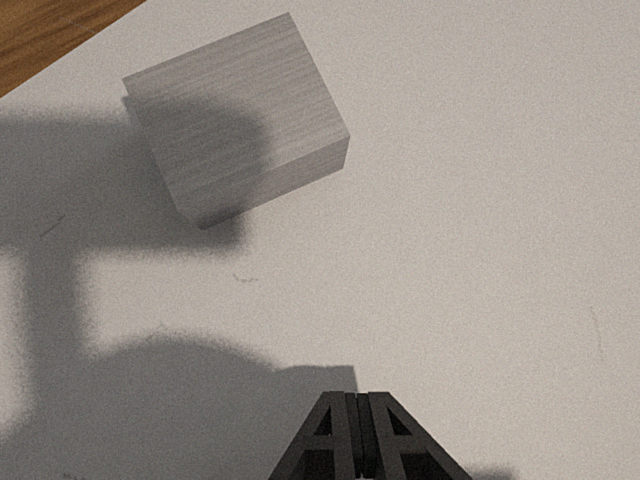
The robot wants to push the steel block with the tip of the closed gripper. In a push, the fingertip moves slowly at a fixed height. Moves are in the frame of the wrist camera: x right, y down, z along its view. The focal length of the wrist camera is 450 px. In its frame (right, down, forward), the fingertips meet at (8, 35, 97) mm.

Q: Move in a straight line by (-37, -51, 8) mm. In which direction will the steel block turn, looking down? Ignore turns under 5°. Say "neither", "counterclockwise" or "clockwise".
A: clockwise
